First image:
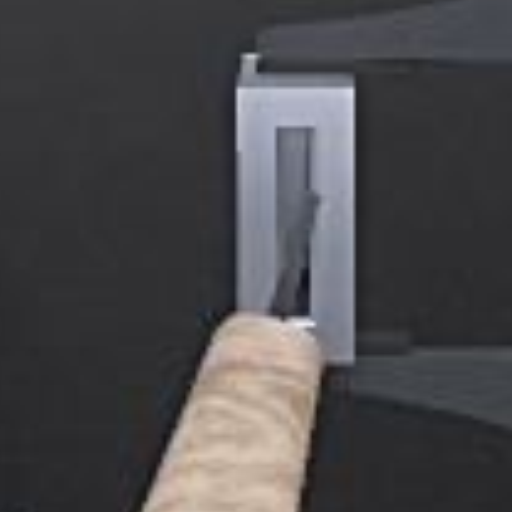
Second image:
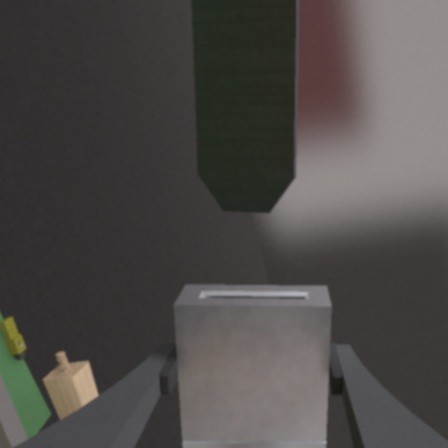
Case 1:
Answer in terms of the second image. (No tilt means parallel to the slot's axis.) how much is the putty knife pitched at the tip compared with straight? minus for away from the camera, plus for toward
+3°
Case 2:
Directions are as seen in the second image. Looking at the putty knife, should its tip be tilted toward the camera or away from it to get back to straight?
away
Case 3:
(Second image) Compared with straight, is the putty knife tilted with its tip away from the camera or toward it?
It's tilted with its tip toward the camera.
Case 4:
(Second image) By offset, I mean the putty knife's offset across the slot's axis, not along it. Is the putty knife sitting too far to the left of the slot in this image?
Yes
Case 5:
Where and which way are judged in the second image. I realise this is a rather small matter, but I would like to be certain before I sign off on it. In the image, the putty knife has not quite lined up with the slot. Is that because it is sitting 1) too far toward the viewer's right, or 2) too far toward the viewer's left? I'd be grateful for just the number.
2
